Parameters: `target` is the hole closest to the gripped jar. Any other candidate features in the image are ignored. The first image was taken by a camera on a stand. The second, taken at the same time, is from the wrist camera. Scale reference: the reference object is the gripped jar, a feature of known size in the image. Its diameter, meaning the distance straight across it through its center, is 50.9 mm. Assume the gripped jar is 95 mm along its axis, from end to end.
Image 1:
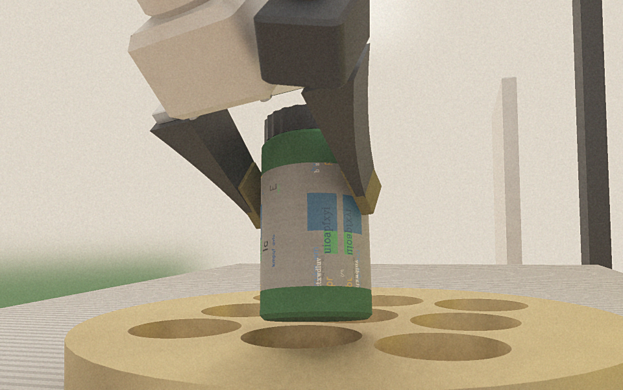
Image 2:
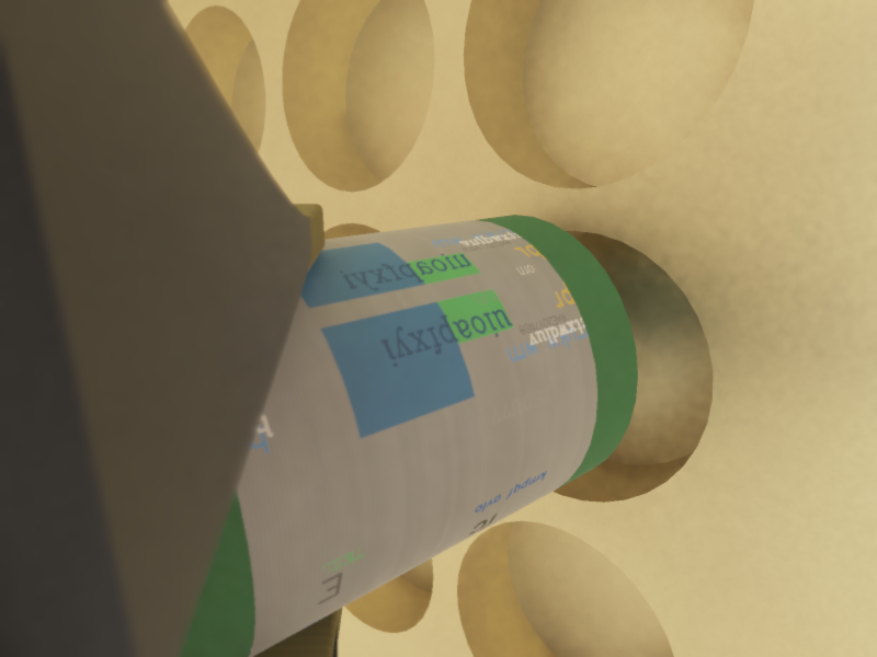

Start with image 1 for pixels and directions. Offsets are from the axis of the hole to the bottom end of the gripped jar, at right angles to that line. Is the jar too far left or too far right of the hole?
right

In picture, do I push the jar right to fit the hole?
No

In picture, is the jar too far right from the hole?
Yes

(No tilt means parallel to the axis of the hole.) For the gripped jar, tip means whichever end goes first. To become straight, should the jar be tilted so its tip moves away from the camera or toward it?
It should be tilted so its tip moves away from the camera.

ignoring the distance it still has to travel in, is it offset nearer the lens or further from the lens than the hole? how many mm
further from the lens, 2.9 mm

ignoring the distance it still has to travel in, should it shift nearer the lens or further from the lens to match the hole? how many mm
nearer the lens, 2.9 mm

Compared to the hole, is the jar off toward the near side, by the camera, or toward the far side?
Toward the far side, 2.9 mm.
